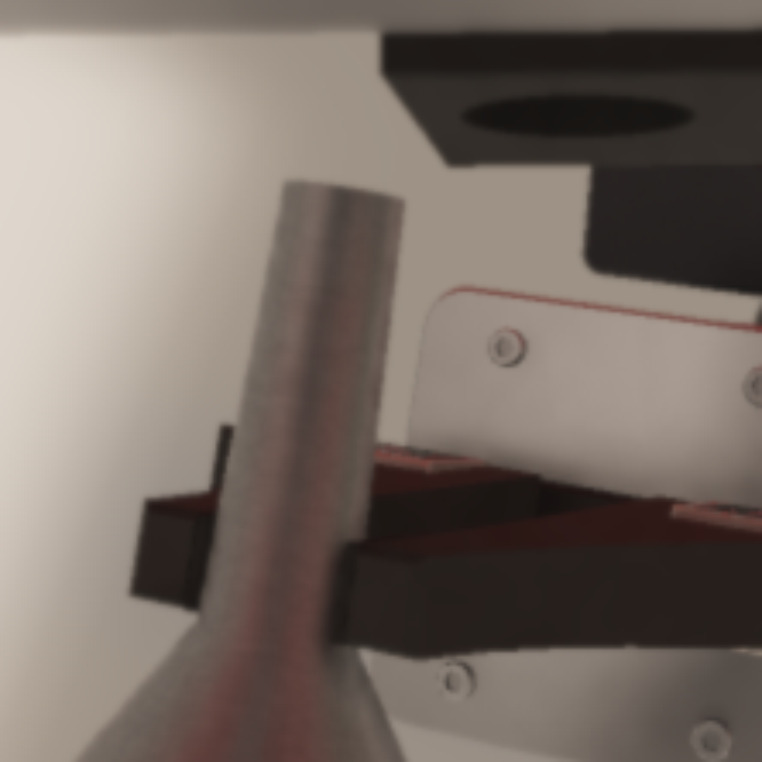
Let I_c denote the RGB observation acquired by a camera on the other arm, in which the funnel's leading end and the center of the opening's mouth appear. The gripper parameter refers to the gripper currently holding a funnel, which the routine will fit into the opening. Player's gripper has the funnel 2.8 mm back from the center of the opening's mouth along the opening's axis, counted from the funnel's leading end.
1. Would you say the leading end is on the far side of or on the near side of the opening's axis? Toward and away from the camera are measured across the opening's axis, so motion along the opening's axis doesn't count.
far side
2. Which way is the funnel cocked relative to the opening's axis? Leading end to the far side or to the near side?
near side
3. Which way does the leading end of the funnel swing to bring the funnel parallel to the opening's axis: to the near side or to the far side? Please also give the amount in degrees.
4° to the far side
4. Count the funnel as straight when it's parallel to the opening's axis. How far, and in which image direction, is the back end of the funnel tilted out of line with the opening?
9° to the left
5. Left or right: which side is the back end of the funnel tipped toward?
Left
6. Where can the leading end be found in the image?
(344, 190)
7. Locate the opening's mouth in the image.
(578, 117)
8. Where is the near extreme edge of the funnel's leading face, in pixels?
(340, 185)
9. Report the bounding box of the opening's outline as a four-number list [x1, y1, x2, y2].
[460, 94, 695, 137]
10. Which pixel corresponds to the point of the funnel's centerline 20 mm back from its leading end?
(307, 428)
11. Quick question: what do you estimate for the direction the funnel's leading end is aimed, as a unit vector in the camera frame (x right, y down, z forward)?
[0.15, -0.99, 0.05]
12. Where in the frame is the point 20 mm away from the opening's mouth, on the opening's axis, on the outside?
(579, 389)
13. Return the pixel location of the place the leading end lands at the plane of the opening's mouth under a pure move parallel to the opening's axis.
(345, 157)
